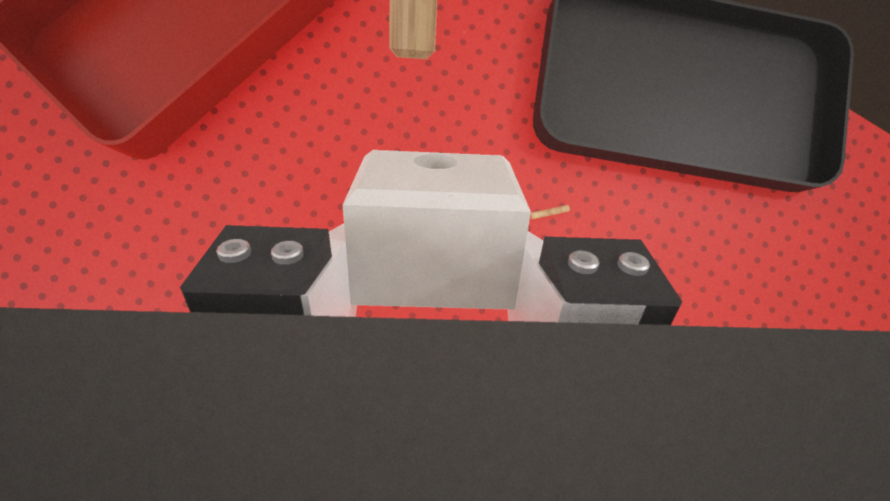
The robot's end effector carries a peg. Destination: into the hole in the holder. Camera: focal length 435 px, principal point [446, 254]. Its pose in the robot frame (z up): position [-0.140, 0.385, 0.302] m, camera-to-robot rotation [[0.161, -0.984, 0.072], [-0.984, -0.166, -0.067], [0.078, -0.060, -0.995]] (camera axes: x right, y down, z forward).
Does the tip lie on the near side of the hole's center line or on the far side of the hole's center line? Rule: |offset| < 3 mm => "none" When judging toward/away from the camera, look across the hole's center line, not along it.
none

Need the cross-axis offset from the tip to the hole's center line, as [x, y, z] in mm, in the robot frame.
[1.1, -5.5, -0.3]

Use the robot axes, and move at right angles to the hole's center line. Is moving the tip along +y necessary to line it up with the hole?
no

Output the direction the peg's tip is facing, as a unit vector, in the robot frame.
[-0.87, -0.12, -0.47]

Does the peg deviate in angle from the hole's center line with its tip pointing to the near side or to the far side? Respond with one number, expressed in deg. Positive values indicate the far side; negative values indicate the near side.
-6

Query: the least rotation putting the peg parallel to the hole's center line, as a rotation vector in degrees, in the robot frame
[0, -6, 1]

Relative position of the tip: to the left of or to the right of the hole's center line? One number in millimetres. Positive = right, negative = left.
-5.6
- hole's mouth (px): [435, 161]
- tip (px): [411, 58]
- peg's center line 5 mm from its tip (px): [412, 30]
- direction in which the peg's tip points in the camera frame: [-0.06, 0.91, 0.41]
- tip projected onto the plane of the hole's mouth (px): [411, 161]
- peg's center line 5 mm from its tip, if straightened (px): [412, 30]
